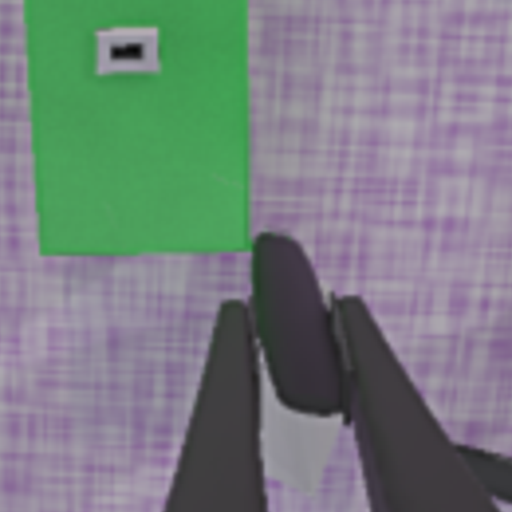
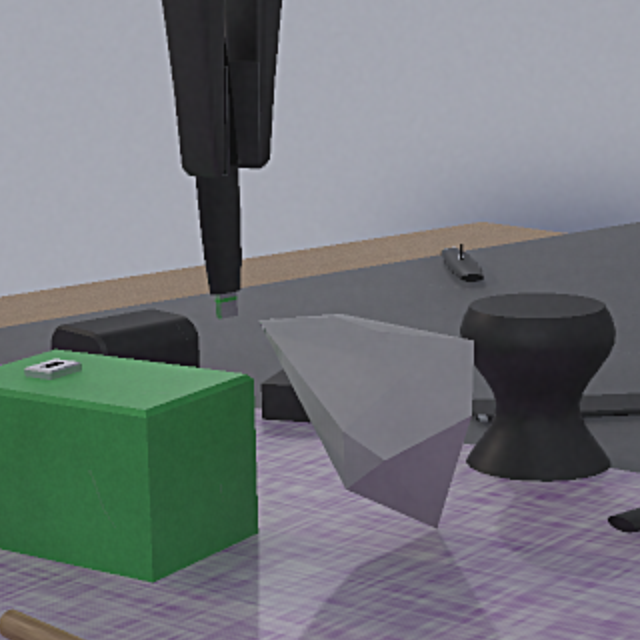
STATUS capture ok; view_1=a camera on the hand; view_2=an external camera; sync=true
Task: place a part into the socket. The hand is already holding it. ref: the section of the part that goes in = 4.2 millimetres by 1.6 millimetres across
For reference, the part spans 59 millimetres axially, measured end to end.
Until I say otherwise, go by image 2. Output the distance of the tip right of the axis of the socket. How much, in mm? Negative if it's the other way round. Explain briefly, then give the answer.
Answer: Tip at (227, 317), socket at (52, 364)
Gap along the axis ≈ 8.1 mm
Pushed straight in, it lands at (228, 357)
Its miss has a component of 175.9 px right
Scale that way ≈ 5.0 px/mm
Offset = 175.9 / 5.0 = 35.2 mm
Answer: +35.2

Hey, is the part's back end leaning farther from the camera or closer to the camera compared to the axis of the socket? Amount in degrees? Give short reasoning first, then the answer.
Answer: If it were straight, the part would be seen about 79° from end-on
It's seen about 80° from end-on
Its back end leans 80 - 79 = 1° farther from the camera, so its tip points closer to the camera
Answer: 1° farther
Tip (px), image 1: (276, 231)
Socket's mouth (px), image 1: (127, 52)
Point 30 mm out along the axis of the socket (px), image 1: (118, 111)
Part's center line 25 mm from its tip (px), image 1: (288, 293)
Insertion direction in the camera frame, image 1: [-0.01, -0.25, 0.97]
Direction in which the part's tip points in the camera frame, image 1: [-0.01, -0.21, 0.98]
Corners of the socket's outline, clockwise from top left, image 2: (41, 366), (56, 361), (64, 362), (49, 367)
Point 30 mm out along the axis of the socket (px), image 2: (46, 216)
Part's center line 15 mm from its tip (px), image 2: (222, 242)
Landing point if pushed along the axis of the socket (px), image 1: (272, 211)

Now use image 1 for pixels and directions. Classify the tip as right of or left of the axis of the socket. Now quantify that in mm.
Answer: 21.8 mm right

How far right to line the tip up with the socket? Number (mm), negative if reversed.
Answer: -21.8

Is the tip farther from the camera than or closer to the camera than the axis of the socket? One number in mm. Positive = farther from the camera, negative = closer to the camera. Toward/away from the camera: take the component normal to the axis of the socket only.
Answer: +27.6

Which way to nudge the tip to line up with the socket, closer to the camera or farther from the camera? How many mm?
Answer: 27.6 mm closer
